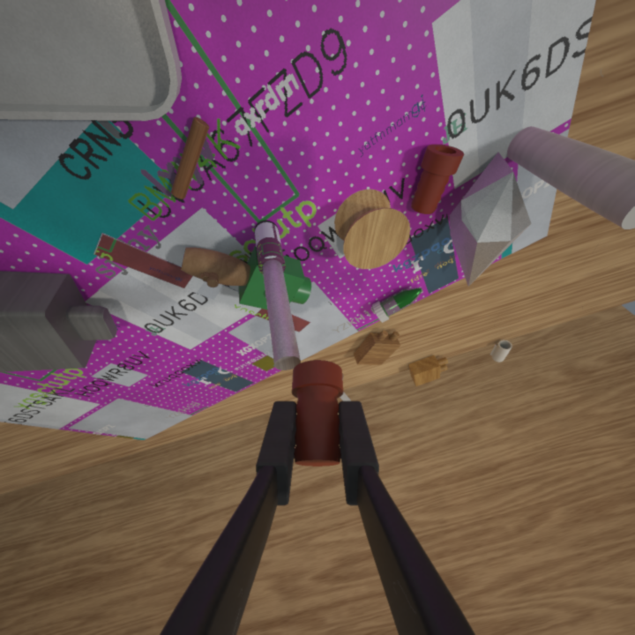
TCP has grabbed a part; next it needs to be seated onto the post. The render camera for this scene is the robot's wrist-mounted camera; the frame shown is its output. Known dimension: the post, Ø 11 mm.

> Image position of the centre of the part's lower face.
[317, 370]

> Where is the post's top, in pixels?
[287, 363]

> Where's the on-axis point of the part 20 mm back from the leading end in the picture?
[317, 420]

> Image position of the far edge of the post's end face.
[289, 369]

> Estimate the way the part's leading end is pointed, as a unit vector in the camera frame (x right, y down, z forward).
[0.00, -0.81, 0.59]

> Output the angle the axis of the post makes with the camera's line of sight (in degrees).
59.5

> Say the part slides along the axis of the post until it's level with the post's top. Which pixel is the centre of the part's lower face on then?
[315, 361]

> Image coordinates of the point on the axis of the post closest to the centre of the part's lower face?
[289, 373]

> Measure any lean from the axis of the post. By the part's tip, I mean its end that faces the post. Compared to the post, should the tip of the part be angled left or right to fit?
Left.

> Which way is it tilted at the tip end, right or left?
right

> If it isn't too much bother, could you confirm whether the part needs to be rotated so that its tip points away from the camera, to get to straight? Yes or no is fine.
Yes

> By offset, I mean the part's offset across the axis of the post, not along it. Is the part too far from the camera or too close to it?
Too far from the camera, by 3.3 mm.

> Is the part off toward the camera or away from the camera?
away from the camera
